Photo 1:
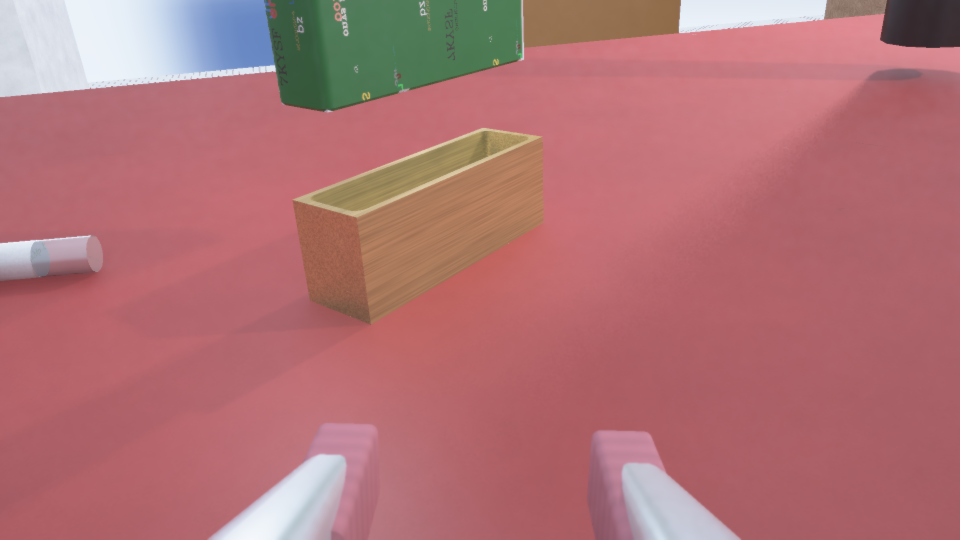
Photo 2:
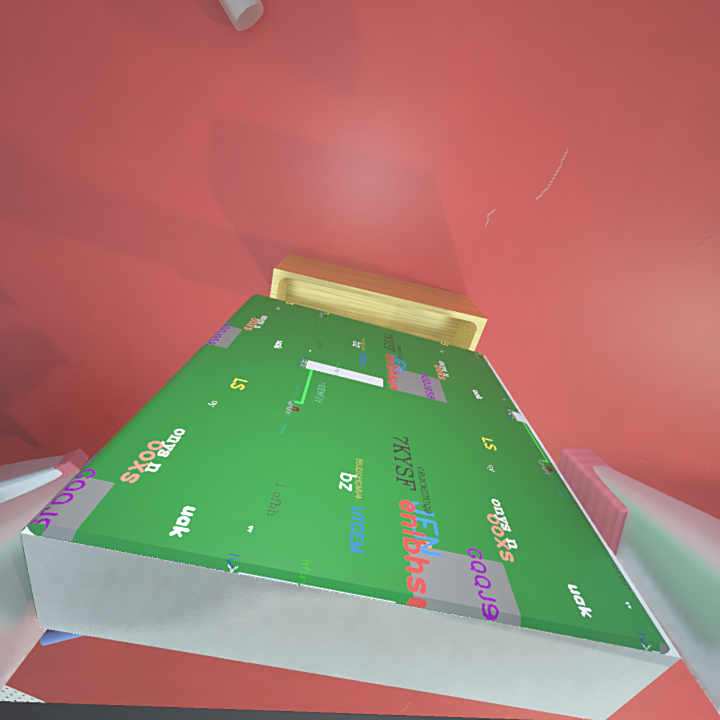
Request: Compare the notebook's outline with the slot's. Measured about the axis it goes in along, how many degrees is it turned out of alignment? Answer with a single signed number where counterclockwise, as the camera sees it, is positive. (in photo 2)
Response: -2 degrees
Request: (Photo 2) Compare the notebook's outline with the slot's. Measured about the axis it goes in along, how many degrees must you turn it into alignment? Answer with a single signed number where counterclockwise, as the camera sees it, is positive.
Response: +2 degrees
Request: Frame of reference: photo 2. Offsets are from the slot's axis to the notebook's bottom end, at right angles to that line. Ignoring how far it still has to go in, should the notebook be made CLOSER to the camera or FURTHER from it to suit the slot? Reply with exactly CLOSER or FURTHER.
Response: FURTHER
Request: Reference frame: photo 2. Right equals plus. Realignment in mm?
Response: 4.4 mm
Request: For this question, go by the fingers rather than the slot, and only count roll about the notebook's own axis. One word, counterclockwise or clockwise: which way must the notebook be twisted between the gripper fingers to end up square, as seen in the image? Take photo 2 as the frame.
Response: counterclockwise
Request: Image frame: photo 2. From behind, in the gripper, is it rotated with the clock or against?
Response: with
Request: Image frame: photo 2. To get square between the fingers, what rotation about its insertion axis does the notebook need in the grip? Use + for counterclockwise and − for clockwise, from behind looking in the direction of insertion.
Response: 14°
